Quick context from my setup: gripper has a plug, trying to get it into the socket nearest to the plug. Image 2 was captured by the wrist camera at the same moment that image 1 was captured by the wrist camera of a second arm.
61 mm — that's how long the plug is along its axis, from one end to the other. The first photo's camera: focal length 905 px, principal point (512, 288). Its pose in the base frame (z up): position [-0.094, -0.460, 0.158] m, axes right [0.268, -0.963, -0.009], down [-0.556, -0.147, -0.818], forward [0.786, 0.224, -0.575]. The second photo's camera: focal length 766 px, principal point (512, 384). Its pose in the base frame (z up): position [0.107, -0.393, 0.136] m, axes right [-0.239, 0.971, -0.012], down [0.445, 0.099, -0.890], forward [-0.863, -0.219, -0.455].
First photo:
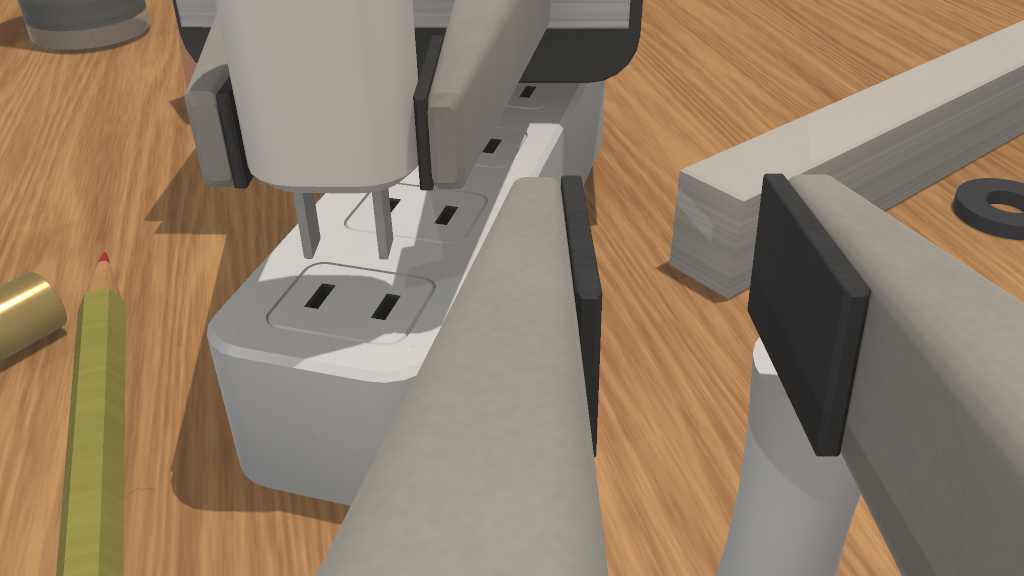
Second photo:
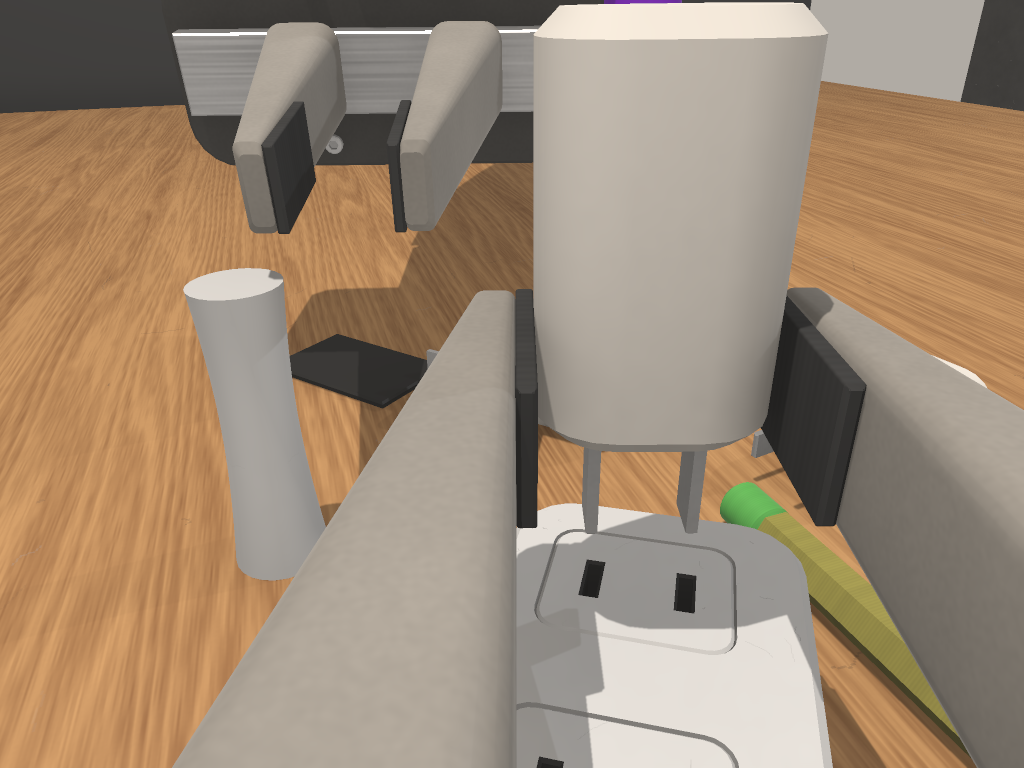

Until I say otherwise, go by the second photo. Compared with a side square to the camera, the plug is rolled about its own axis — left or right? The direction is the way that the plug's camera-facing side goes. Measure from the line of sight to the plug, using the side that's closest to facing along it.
right
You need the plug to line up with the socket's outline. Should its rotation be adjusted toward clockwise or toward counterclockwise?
It should be adjusted toward clockwise.
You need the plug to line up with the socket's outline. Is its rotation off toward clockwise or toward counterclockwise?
It's off toward counterclockwise.
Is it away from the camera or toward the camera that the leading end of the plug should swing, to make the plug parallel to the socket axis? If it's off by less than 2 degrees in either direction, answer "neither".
neither
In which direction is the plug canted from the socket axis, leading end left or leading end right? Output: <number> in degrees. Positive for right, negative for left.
0
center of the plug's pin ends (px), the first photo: (349, 250)
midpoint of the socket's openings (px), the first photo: (352, 301)
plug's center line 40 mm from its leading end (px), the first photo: (318, 18)
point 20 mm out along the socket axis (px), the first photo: (339, 203)
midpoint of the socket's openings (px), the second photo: (638, 585)
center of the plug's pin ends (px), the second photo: (637, 520)
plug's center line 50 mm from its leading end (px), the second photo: (668, 121)
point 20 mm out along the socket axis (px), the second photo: (648, 462)
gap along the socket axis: 11 mm
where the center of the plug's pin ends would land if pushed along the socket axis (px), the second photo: (632, 584)
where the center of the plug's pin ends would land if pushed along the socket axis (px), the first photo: (356, 301)
